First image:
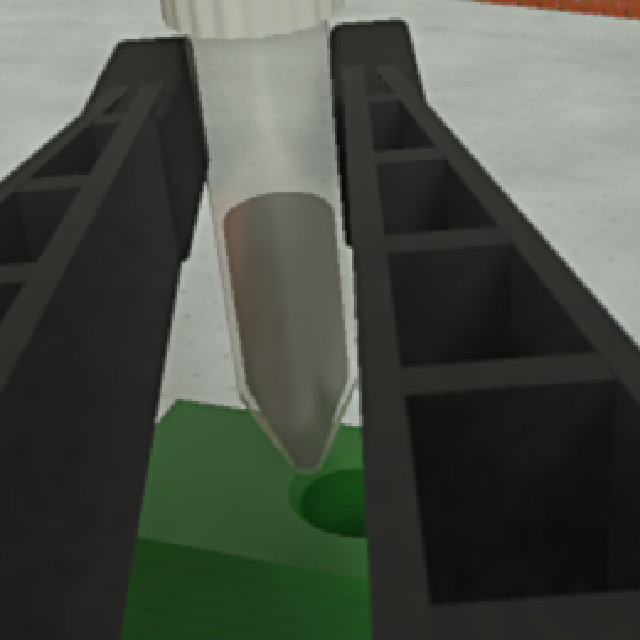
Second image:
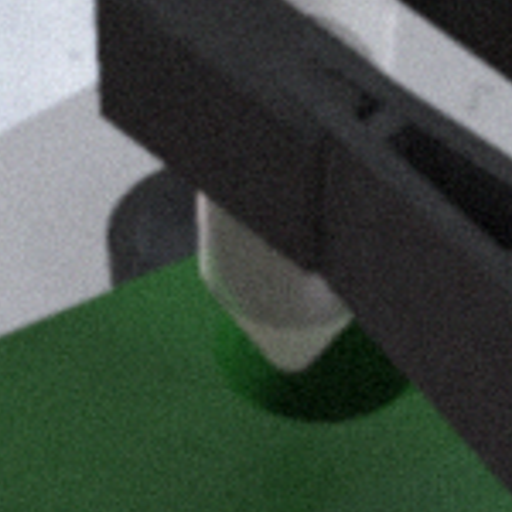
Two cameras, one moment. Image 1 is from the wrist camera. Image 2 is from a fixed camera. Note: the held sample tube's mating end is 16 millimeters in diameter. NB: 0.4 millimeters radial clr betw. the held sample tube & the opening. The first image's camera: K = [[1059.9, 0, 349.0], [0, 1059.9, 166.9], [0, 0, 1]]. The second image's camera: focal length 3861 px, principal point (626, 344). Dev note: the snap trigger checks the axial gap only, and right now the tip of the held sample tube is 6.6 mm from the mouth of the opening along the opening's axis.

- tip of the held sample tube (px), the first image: (307, 464)
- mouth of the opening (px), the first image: (359, 492)
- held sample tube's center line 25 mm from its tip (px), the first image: (289, 312)
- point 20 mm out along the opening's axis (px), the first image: (362, 366)
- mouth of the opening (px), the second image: (323, 344)
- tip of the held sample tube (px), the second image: (291, 352)
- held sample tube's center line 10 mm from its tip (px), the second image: (291, 285)
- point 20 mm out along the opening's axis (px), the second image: (318, 185)
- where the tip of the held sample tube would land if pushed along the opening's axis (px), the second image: (293, 403)
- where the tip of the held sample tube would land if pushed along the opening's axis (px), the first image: (307, 506)
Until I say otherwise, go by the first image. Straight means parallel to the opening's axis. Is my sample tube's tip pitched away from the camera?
Yes.
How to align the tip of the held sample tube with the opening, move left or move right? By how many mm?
7.3 mm right
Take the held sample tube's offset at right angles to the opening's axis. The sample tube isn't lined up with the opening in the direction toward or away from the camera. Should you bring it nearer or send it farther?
Farther
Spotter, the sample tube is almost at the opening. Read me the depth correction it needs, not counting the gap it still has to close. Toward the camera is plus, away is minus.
-3.3 mm
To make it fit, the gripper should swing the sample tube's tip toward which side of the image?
Left
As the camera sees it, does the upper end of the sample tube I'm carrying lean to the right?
No
